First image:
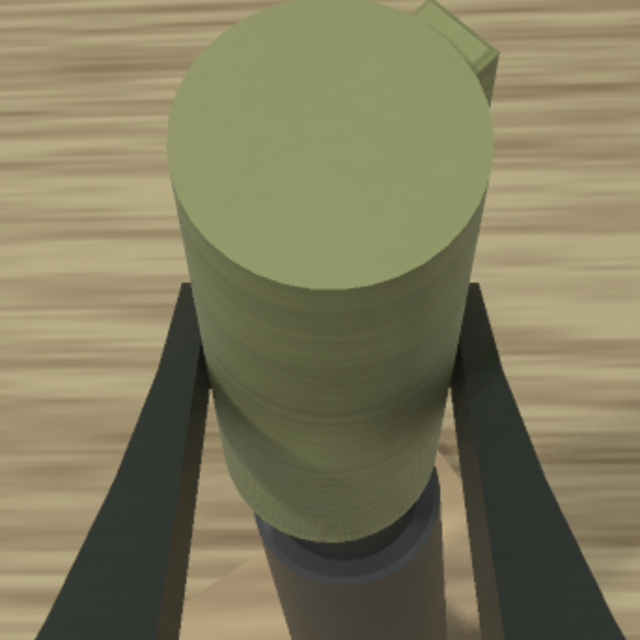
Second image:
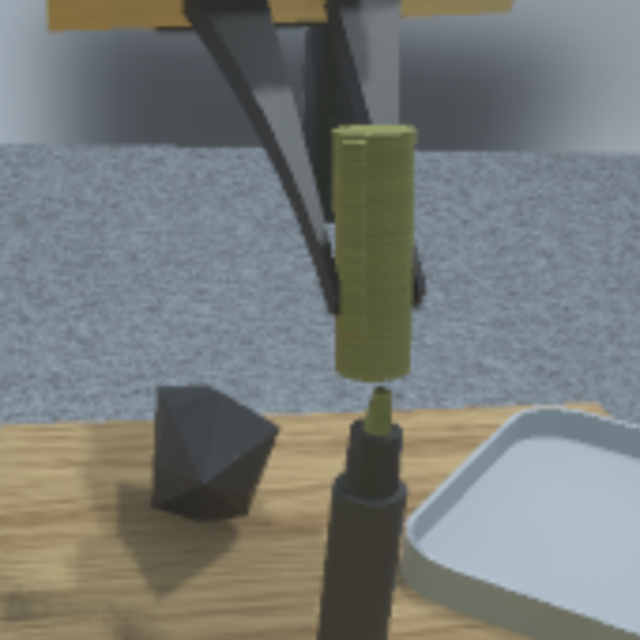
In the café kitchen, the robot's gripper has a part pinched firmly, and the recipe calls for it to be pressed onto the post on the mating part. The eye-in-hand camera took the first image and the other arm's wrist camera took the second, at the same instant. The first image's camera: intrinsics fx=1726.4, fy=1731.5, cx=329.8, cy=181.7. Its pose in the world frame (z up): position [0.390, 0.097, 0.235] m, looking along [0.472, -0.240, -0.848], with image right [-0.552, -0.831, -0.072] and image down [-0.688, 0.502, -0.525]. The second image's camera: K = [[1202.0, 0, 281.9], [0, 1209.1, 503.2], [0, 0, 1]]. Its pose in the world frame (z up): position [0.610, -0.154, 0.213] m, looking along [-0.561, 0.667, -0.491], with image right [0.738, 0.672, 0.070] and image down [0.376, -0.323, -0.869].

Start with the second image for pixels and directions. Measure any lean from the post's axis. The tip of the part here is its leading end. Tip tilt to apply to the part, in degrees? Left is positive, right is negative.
+6°
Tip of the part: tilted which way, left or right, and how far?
6° to the right
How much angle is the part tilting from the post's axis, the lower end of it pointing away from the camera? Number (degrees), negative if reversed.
-4
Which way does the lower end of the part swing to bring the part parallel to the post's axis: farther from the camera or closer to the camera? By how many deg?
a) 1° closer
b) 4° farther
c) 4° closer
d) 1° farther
b
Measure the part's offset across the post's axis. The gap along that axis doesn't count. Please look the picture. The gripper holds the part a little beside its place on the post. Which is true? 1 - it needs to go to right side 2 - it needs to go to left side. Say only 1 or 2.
1
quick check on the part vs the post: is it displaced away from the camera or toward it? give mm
away from the camera, 5.8 mm
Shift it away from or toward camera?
Toward
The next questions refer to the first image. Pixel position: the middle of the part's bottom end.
(330, 436)
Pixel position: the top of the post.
(327, 382)
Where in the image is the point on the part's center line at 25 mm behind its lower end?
(330, 336)
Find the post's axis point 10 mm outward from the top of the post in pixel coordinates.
(318, 333)
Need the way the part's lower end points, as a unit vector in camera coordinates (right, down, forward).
[0.00, 0.43, 0.90]
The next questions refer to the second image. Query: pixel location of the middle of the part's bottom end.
(373, 370)
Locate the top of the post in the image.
(381, 390)
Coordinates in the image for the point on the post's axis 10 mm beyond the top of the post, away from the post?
(386, 352)
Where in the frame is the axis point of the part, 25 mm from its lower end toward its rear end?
(373, 270)
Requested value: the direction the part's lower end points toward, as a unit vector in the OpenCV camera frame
[0.03, 0.91, 0.41]
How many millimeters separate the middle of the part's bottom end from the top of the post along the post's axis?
2.6 mm
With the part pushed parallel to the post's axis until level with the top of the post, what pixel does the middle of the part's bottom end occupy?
(372, 380)
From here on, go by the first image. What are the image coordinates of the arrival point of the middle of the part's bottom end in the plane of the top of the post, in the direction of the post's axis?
(332, 448)
